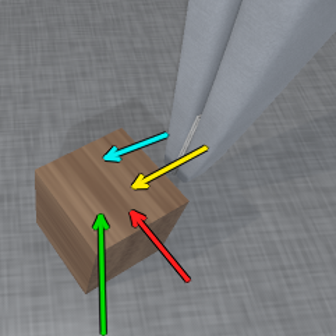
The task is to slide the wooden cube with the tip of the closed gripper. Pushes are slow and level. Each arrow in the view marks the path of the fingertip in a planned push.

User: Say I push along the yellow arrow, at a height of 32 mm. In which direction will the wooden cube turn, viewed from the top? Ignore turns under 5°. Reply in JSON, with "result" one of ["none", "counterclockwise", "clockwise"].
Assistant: {"result": "none"}
